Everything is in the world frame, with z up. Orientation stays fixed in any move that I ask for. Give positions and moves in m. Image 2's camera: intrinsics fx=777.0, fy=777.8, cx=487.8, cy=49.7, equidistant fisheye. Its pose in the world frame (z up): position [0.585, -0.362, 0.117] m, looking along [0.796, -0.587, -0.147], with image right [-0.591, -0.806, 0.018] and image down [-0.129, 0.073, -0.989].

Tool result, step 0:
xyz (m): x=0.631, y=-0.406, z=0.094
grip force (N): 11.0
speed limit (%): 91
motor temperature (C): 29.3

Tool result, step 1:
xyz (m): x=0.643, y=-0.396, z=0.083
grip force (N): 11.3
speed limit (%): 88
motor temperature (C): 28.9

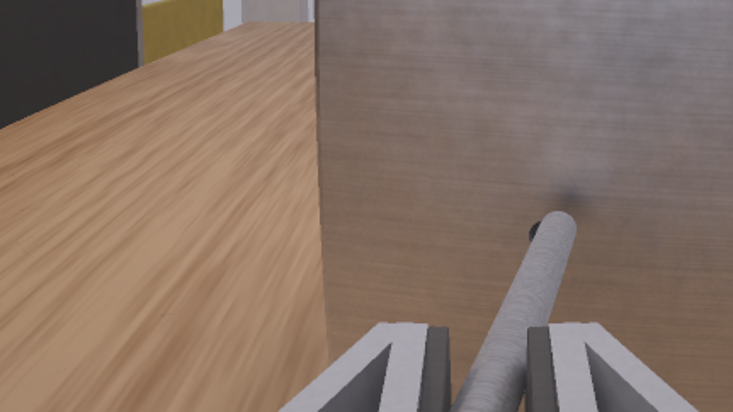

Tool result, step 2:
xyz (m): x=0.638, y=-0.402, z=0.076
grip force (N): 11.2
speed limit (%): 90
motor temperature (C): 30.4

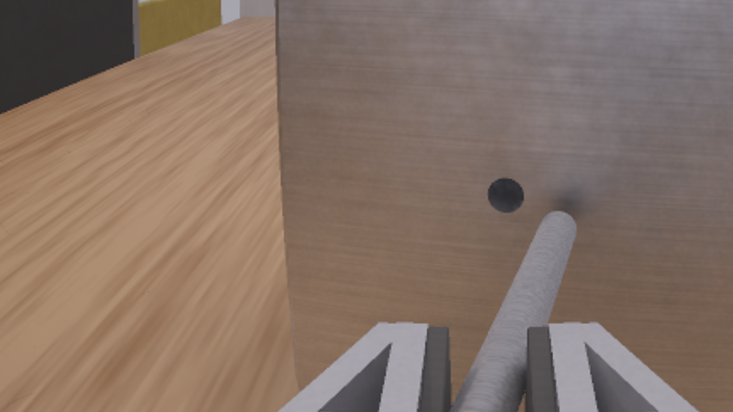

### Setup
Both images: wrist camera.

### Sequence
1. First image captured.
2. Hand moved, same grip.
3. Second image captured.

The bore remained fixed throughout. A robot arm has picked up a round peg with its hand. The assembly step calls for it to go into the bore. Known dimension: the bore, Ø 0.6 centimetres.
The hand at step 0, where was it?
x=0.631, y=-0.406, z=0.094
